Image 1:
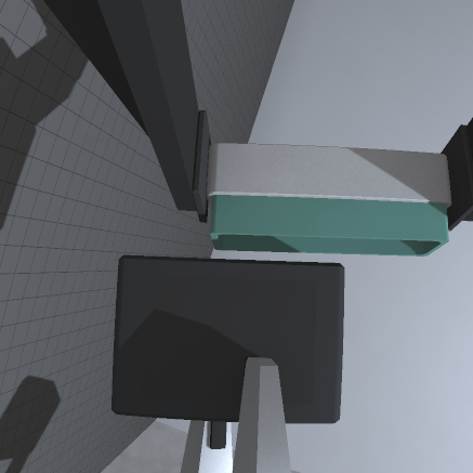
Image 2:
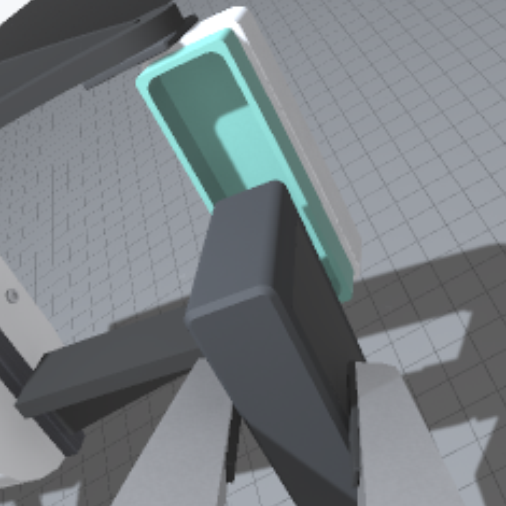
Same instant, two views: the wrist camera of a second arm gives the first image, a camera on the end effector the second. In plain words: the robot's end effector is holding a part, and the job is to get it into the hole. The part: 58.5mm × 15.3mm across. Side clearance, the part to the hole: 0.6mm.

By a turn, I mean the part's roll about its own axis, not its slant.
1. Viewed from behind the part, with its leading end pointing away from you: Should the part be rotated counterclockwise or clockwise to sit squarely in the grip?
clockwise
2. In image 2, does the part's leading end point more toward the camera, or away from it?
away
